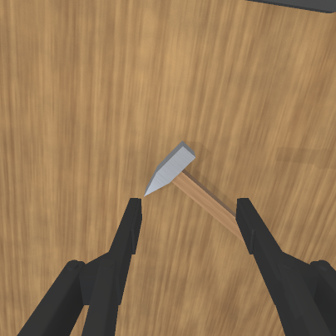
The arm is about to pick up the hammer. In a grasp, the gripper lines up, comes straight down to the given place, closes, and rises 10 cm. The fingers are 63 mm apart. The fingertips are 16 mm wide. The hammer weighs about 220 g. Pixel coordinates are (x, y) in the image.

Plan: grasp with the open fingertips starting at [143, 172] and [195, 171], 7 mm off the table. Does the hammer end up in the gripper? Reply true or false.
true
